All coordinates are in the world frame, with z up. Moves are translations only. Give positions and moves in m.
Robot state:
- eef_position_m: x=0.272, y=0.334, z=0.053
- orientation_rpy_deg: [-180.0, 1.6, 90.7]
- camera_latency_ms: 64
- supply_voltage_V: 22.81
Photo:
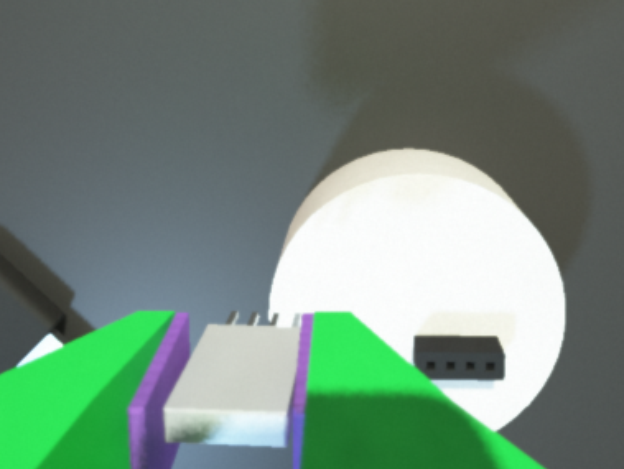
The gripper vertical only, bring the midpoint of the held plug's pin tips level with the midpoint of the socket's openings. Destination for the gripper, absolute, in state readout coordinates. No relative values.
x=0.272, y=0.334, z=0.045
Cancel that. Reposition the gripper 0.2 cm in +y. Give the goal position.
x=0.272, y=0.336, z=0.053
